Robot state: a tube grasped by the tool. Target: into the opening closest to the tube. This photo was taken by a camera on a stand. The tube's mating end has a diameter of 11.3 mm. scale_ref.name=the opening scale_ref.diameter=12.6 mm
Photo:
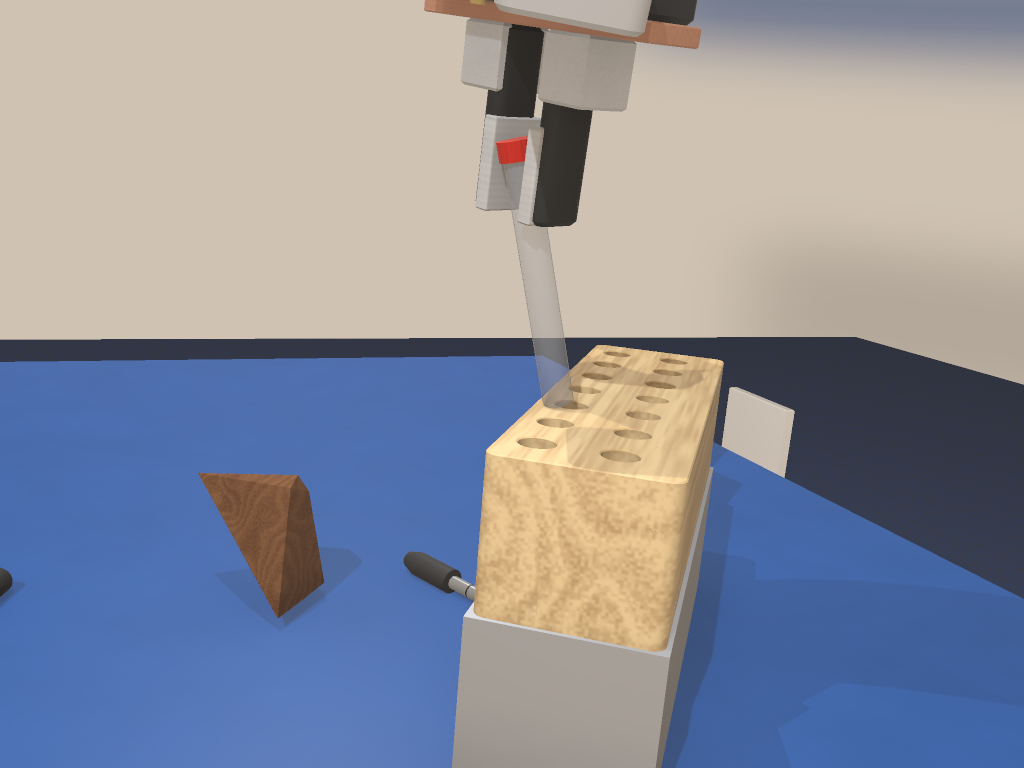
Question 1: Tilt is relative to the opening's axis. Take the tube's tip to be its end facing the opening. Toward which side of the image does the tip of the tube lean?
Right
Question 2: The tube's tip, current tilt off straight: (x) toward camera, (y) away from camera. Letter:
y
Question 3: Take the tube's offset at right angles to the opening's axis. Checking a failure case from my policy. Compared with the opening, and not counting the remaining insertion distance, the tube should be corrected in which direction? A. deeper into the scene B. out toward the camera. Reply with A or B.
A
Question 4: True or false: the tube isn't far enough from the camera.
True
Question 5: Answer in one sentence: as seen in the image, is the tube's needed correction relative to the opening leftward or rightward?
Its needed correction is rightward.
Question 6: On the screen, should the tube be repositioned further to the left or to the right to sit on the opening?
It should be repositioned further to the right.
